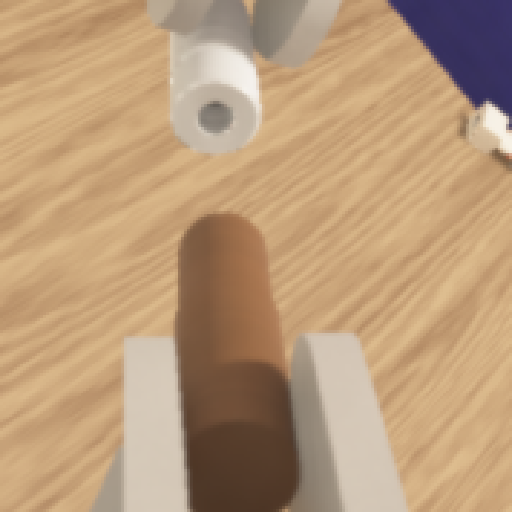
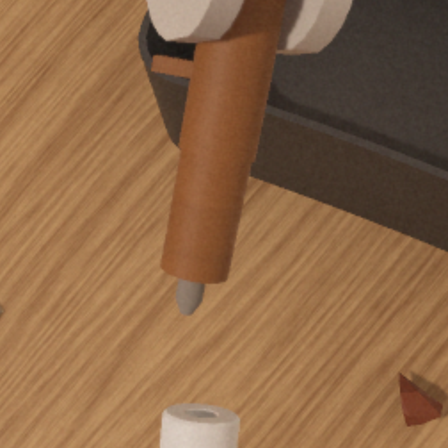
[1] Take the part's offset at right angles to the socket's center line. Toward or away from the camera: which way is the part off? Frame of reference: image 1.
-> Away from the camera
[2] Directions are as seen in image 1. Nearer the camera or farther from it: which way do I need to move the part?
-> Nearer the camera.
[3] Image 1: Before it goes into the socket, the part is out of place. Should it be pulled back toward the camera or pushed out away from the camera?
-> Pulled back
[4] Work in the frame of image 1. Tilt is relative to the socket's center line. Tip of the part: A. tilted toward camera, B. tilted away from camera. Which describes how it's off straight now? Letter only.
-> B
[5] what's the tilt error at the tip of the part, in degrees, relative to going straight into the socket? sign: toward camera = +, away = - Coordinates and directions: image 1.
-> -13°
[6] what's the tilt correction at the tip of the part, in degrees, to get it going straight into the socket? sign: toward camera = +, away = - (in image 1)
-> +13°
